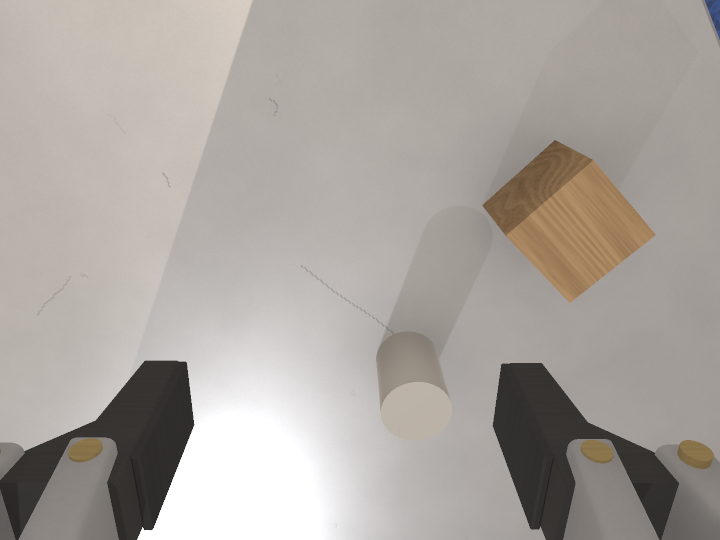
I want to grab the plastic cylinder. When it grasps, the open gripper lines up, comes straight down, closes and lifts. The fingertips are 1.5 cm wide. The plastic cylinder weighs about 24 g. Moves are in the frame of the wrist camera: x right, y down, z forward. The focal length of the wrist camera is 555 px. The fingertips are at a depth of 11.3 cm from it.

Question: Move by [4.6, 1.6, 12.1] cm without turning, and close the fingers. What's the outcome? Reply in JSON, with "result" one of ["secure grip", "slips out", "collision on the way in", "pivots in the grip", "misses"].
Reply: {"result": "collision on the way in"}
